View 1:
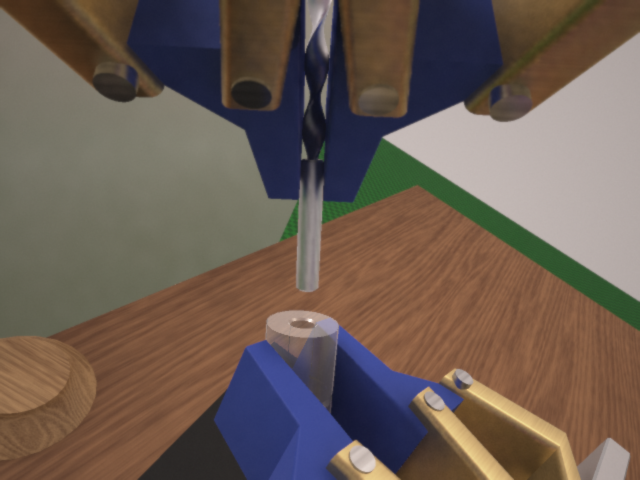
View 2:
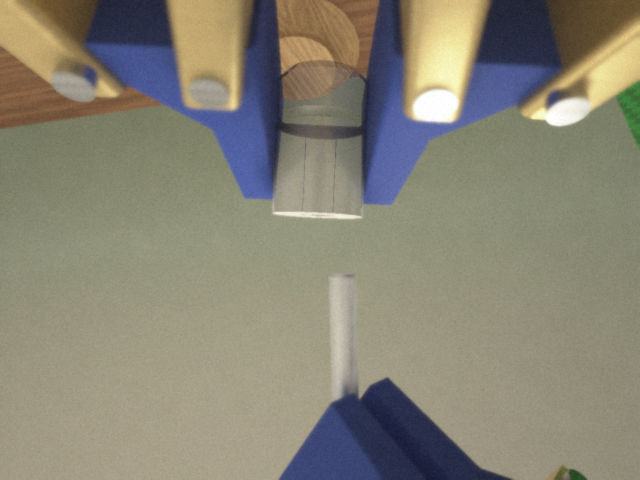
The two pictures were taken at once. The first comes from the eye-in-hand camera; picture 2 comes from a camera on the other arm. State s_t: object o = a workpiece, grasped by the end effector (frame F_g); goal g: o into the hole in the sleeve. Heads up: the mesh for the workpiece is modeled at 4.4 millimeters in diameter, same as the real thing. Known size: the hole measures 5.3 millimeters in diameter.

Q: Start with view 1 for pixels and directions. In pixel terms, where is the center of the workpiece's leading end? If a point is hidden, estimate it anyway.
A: x=307, y=288
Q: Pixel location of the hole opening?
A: x=302, y=322
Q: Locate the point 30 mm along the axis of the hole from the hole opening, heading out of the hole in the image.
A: x=314, y=180
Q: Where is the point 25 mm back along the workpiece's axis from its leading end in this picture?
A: x=312, y=157
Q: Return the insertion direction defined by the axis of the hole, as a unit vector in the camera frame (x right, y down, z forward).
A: [-0.08, 0.98, 0.18]
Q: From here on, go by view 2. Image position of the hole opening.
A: x=317, y=215
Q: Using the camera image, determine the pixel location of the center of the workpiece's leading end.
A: x=342, y=273
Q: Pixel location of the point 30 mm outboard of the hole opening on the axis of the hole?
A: x=309, y=390
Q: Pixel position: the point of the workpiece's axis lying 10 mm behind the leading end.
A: x=344, y=336
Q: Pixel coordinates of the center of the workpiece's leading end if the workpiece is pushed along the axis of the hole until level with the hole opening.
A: x=345, y=215
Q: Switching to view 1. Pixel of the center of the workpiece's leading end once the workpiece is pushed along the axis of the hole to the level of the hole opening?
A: x=303, y=334
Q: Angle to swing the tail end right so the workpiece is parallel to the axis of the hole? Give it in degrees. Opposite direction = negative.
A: +2
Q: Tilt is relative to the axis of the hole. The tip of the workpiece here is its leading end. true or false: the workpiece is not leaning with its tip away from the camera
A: false
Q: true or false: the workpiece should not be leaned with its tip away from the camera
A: true
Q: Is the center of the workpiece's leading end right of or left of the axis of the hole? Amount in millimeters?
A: Right, 0.3 mm
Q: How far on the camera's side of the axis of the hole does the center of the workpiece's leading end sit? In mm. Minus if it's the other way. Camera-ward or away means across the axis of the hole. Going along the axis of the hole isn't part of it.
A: +6.2
